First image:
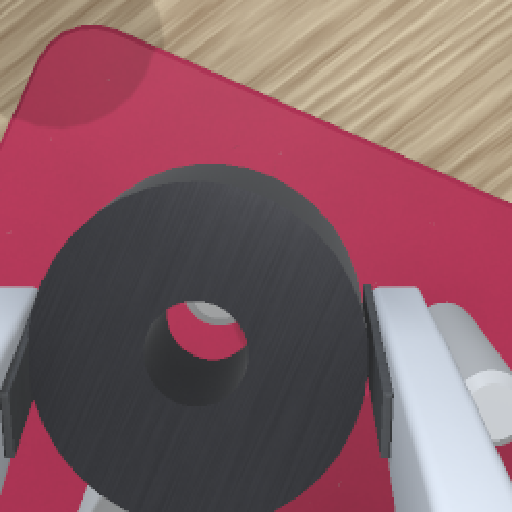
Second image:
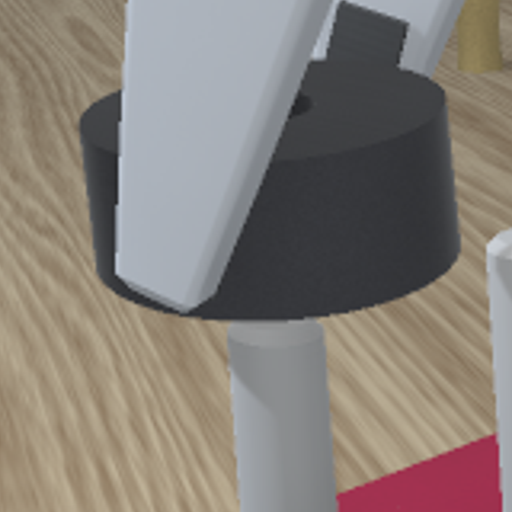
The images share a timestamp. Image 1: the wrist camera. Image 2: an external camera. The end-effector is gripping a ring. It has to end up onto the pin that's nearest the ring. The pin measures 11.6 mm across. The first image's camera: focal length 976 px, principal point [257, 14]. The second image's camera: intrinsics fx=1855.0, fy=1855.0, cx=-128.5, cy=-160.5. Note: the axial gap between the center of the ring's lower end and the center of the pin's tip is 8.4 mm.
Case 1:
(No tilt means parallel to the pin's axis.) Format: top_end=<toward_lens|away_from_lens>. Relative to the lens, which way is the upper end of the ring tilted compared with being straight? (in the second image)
top_end=toward_lens
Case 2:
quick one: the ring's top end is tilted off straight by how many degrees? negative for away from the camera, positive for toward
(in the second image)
+3°
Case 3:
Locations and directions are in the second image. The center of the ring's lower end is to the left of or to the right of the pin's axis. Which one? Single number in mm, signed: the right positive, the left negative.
0.6
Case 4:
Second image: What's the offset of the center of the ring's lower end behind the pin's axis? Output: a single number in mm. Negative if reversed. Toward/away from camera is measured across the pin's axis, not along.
-1.1
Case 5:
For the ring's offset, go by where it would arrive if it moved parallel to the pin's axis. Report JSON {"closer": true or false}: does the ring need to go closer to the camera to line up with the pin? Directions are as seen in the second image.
{"closer": false}
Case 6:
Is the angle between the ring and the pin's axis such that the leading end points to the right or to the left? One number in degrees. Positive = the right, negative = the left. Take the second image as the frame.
2
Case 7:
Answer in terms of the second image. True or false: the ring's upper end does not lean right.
true
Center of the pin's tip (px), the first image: [219, 290]
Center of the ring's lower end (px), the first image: [211, 313]
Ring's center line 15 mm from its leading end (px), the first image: [198, 346]
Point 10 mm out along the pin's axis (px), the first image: [217, 309]
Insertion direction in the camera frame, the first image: [0.00, 0.01, 1.00]
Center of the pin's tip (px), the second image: [274, 318]
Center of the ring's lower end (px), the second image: [274, 252]
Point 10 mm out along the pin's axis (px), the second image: [268, 236]
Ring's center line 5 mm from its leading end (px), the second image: [270, 212]
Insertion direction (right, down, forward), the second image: [0.09, 0.99, 0.07]
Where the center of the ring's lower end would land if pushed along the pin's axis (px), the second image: [279, 321]
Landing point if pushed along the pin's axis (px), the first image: [214, 297]
